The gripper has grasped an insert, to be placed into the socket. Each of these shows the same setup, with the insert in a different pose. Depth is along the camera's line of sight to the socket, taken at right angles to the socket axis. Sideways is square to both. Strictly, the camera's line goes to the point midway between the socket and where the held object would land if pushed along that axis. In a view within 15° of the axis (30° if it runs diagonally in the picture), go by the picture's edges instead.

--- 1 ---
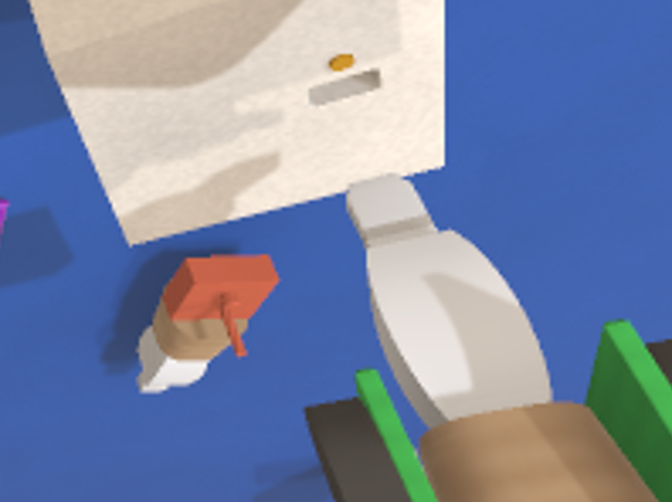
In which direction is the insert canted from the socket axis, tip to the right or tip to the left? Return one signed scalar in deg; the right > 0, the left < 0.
0.0
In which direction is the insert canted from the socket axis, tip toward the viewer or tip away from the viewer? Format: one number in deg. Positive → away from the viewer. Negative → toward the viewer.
0.0
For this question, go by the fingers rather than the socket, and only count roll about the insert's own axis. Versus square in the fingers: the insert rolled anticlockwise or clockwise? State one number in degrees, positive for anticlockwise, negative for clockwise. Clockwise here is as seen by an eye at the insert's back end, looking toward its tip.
-0.2
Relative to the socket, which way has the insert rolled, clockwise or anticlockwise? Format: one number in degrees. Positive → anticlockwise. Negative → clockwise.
-0.2
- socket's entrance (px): [343, 89]
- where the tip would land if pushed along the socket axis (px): [333, 111]

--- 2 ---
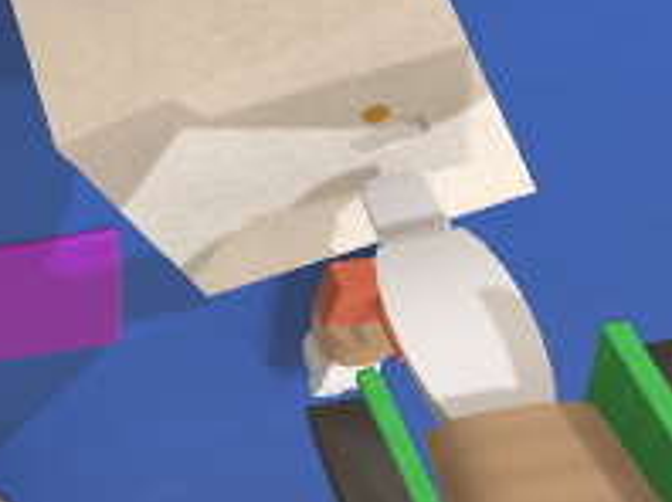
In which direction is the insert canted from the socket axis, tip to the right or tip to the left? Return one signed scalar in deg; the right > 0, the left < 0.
1.9
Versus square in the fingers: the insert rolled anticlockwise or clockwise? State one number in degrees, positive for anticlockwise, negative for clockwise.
5.7
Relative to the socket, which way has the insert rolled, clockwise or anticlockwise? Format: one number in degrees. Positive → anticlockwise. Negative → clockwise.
-6.3
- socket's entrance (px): [389, 137]
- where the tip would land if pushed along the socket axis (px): [377, 159]

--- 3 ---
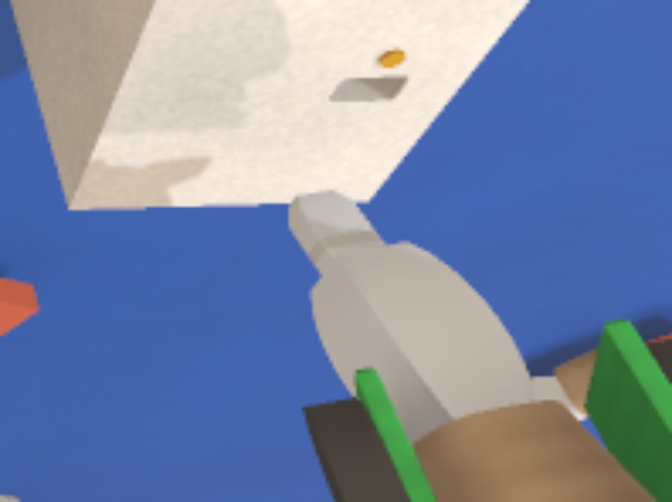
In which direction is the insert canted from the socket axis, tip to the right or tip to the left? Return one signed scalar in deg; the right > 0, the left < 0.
-9.3
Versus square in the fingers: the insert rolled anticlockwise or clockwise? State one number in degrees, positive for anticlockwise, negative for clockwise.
-26.4
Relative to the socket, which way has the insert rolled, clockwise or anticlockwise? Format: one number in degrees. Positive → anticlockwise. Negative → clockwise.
-0.8
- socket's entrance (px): [367, 90]
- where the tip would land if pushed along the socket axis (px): [278, 129]

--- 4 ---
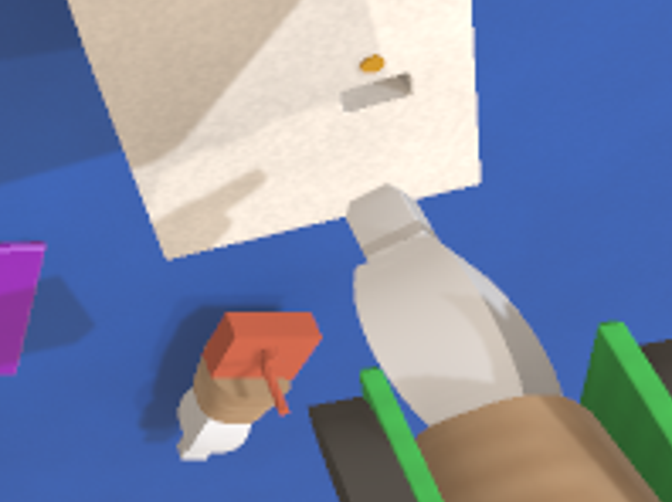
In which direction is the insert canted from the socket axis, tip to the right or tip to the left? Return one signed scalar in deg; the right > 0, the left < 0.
0.0
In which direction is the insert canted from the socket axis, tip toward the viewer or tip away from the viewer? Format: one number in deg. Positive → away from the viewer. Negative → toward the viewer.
0.0
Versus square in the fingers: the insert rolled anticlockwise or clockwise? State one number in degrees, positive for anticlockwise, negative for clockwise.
24.5
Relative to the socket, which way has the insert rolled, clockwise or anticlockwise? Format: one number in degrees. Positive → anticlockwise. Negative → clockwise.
24.5
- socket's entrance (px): [376, 94]
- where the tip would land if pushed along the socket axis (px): [330, 117]

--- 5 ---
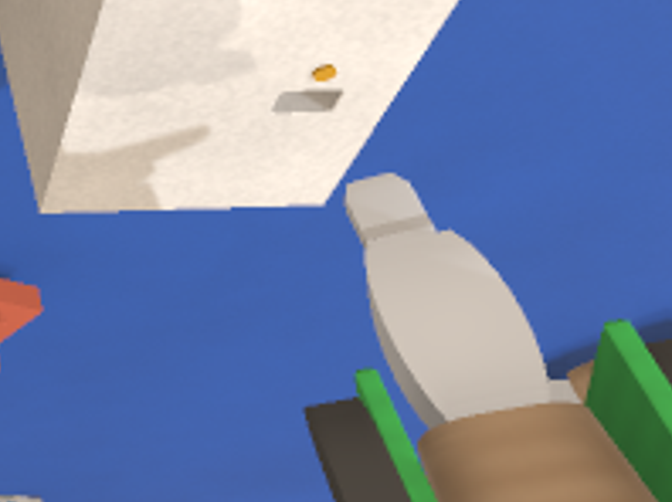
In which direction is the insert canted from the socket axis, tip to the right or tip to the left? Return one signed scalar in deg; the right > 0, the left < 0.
-1.8
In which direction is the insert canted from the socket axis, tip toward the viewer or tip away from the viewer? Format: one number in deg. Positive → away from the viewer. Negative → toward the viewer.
-1.9
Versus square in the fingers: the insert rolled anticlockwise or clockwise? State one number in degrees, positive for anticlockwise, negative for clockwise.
0.0
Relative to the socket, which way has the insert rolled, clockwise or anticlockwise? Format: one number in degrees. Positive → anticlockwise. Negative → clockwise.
23.4
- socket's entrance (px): [306, 102]
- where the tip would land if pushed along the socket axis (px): [321, 81]

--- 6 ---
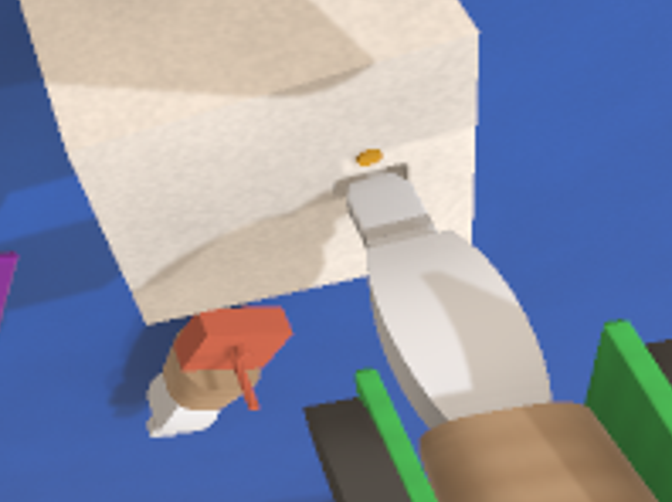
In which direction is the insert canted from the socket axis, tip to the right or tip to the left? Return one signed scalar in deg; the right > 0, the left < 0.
0.0
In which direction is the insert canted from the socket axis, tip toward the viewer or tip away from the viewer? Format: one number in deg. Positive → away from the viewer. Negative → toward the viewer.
0.0
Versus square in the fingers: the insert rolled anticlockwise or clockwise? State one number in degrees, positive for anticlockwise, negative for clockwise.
0.0
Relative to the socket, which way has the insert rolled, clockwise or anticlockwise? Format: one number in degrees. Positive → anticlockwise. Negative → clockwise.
0.0
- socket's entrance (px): [370, 182]
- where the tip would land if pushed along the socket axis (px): [370, 182]

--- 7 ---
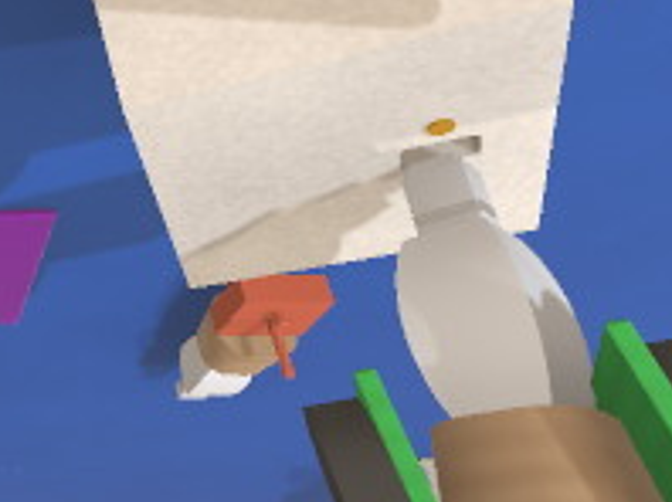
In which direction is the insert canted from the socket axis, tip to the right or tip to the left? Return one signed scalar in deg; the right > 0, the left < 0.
5.0
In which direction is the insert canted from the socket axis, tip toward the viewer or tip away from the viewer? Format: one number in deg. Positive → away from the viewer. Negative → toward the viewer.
-0.8
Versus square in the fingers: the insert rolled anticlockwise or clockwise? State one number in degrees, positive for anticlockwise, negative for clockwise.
26.5
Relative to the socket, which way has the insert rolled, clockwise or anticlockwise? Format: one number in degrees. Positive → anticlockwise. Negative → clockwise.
26.3
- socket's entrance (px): [439, 152]
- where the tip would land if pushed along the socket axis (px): [434, 159]

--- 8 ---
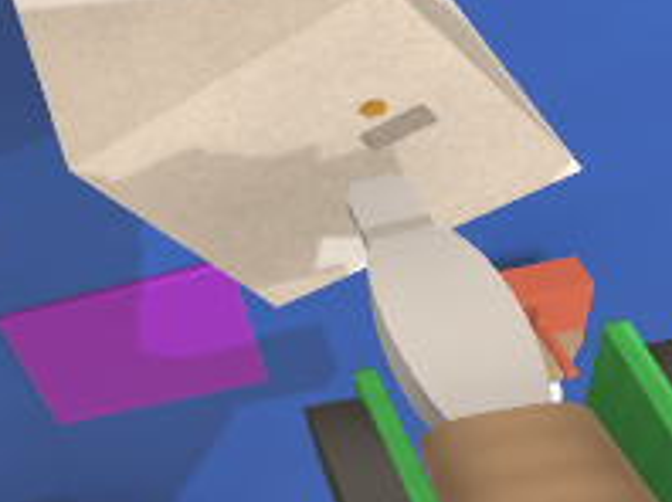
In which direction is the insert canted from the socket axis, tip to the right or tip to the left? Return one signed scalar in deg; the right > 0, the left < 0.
2.2
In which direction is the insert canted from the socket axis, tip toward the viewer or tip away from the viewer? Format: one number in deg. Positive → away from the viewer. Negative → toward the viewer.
-5.1
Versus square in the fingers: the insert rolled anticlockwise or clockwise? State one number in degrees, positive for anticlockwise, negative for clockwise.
0.0
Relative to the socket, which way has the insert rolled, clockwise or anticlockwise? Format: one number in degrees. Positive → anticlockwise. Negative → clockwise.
-22.6
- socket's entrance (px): [398, 129]
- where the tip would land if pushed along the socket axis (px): [345, 138]
